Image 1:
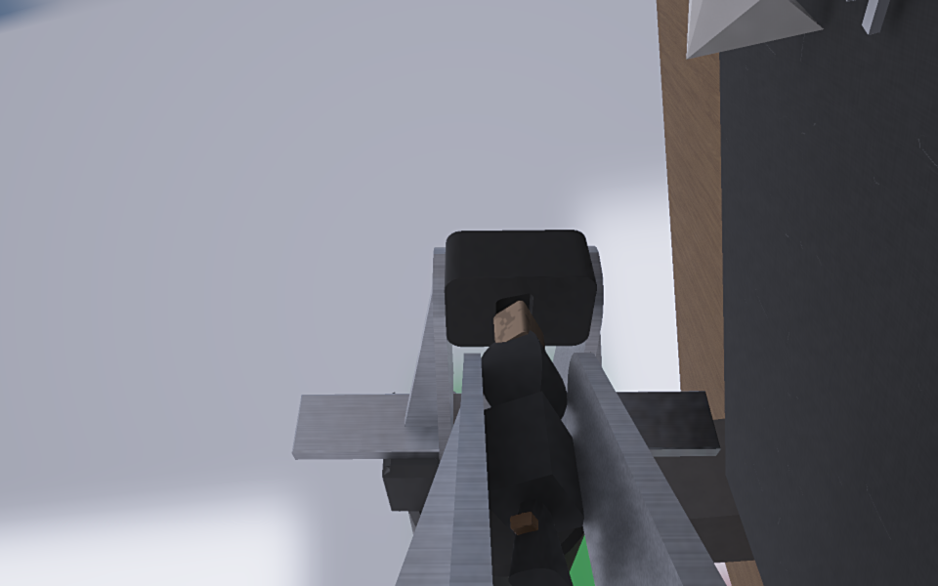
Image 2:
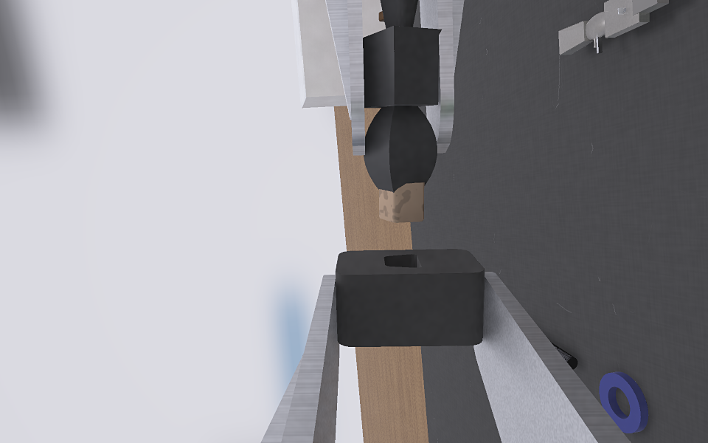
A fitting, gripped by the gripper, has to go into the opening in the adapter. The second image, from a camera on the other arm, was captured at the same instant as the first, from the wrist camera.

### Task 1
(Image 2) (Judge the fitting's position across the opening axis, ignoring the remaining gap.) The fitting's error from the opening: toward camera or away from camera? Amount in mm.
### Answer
Away from camera, 5.8 mm.
